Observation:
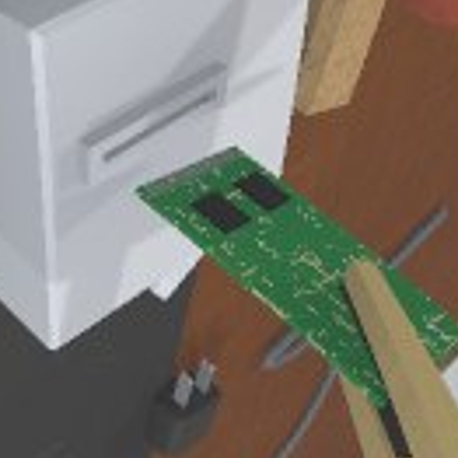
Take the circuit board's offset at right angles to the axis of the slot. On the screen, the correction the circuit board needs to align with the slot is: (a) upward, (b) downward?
(a) upward

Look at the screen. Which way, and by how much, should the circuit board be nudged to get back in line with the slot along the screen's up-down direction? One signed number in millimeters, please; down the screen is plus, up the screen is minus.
-4.3 mm

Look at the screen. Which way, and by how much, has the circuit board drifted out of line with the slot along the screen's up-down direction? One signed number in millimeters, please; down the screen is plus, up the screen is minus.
+4.3 mm

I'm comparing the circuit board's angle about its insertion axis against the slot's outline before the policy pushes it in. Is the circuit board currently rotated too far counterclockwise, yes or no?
No.

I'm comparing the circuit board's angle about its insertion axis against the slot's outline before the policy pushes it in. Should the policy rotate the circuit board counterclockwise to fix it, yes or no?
Yes.

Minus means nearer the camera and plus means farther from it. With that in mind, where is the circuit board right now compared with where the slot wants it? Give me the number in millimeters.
+5.8 mm

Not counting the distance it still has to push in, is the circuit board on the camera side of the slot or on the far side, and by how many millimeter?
On the far side, 5.8 mm.
